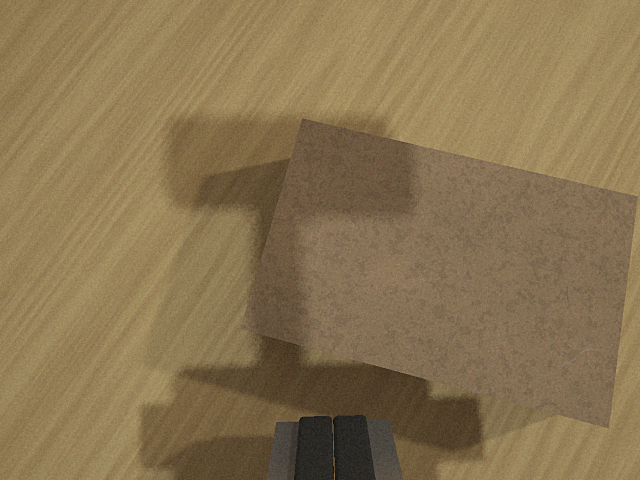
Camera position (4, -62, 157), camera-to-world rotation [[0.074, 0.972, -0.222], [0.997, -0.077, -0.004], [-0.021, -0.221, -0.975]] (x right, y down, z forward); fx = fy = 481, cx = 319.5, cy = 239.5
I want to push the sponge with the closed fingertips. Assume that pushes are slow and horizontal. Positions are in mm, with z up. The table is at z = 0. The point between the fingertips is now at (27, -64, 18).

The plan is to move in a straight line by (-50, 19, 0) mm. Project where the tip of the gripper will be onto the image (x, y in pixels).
(384, 250)

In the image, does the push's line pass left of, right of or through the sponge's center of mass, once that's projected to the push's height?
Left of it

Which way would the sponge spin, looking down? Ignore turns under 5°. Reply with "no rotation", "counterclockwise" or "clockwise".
clockwise
